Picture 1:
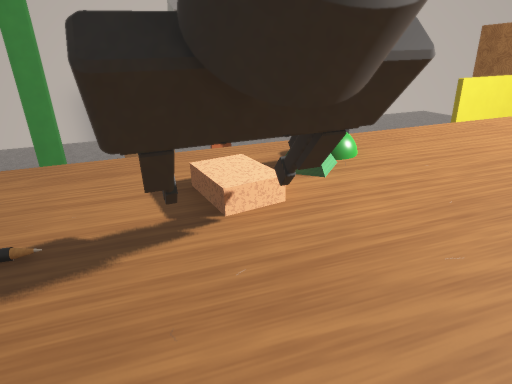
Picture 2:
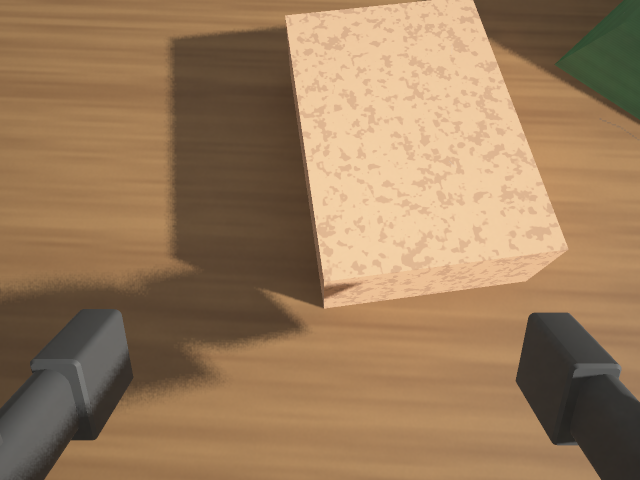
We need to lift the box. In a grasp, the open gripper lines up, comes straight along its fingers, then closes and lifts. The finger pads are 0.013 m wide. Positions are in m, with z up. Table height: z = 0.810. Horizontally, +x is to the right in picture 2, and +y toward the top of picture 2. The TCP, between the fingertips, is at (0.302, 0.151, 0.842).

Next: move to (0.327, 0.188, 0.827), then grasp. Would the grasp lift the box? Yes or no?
Yes
